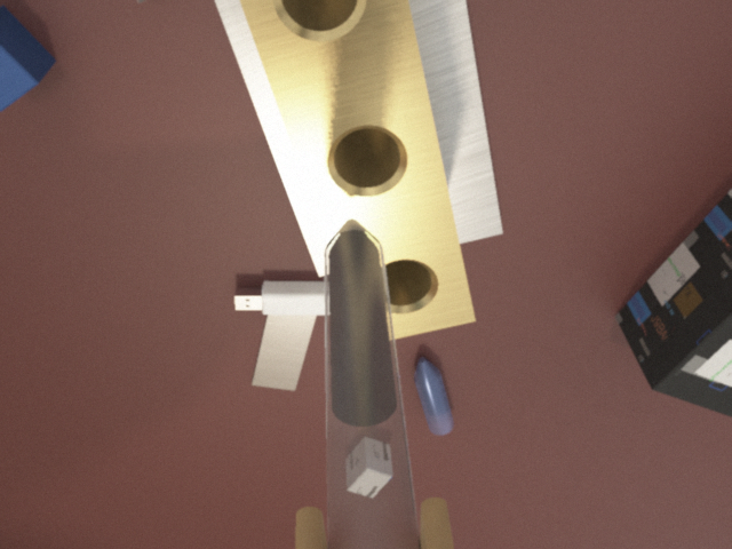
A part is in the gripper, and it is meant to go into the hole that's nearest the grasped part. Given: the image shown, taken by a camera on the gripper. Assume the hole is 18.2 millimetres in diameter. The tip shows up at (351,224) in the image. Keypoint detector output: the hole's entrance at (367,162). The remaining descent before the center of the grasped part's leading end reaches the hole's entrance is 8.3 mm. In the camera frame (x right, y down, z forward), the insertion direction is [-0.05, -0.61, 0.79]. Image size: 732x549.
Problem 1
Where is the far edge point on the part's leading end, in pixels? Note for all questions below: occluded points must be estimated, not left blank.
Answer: (352,230)
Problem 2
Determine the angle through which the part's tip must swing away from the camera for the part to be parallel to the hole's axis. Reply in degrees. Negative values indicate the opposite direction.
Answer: 0
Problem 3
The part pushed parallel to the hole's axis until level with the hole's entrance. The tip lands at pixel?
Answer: (350,207)
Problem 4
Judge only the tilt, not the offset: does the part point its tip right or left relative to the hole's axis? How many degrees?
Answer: 0 degrees
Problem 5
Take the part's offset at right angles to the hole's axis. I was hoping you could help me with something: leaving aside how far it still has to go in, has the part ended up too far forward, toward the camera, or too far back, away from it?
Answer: back
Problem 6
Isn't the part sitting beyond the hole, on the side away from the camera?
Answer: Yes
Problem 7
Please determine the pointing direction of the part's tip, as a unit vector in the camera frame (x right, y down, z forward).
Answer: [-0.05, -0.61, 0.79]
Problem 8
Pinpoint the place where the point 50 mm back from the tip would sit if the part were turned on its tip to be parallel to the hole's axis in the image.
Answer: (360,354)
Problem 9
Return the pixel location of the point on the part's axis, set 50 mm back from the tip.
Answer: (360,354)
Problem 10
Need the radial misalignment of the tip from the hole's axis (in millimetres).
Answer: 15.1 mm
